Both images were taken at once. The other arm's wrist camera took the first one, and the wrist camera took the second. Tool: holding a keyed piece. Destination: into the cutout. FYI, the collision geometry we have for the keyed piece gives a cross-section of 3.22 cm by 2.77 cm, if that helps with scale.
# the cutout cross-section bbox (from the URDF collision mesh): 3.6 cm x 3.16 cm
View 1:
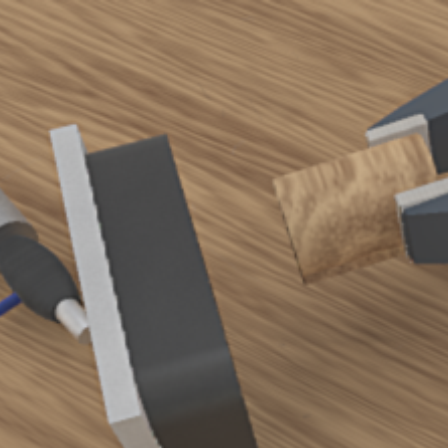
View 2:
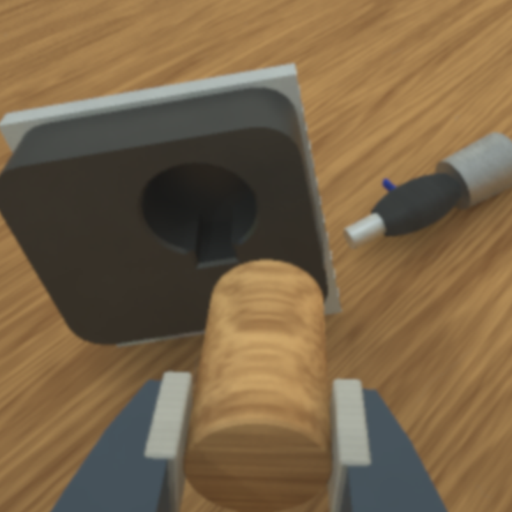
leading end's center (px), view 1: (286, 229)
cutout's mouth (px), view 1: (206, 270)
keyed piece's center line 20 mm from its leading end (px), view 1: (354, 207)
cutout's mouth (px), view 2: (199, 211)
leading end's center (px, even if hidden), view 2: (267, 302)
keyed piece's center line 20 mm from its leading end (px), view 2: (263, 369)
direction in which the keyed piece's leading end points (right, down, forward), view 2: [-0.01, -0.45, 0.89]
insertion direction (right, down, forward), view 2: [-0.05, -0.54, 0.84]
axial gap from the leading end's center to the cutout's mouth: 24.9 mm
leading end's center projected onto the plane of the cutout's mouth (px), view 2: (266, 232)
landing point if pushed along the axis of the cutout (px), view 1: (201, 251)
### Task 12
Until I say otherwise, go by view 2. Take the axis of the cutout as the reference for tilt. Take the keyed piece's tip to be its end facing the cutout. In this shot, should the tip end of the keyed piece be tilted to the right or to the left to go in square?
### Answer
It should be tilted to the left.
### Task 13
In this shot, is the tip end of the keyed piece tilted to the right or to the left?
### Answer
It's tilted to the right.
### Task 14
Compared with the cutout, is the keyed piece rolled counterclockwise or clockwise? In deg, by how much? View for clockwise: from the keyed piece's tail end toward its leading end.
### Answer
clockwise, 14 degrees
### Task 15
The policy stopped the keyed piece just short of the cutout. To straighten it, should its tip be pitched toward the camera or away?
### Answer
Its tip should be pitched toward the camera.
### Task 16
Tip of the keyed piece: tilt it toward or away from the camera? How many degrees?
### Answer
Toward, 5°
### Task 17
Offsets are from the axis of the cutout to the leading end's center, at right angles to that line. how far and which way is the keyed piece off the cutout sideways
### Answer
19.2 mm right
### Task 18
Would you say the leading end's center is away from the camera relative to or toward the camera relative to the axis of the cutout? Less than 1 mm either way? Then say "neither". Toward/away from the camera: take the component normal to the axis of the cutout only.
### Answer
away
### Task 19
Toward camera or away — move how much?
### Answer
6.8 mm toward the camera.
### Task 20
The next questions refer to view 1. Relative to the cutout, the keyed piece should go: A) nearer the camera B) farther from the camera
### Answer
A
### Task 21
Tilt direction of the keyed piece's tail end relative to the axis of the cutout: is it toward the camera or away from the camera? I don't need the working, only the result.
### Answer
toward
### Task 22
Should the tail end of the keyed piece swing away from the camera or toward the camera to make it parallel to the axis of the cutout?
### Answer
away
